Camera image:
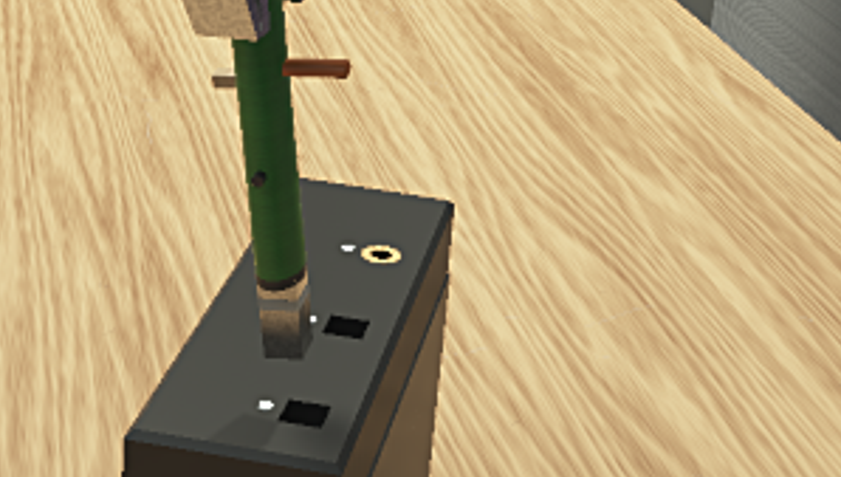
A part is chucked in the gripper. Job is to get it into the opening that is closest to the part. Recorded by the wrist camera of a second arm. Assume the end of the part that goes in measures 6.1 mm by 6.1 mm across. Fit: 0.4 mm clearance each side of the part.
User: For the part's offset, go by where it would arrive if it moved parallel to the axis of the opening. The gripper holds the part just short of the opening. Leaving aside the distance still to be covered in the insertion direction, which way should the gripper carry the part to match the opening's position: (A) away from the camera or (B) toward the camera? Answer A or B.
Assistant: B
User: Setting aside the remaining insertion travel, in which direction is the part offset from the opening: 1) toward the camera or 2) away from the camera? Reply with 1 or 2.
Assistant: 2
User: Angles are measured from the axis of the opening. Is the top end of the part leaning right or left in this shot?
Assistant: Left.
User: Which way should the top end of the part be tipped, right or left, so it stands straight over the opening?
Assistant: It should be tipped right.
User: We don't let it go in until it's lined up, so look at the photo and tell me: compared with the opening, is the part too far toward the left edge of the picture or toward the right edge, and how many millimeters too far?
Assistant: Toward the left edge, 3.1 mm
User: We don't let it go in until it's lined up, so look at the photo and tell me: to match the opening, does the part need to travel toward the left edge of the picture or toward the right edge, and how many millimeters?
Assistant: Toward the right edge, 3.1 mm
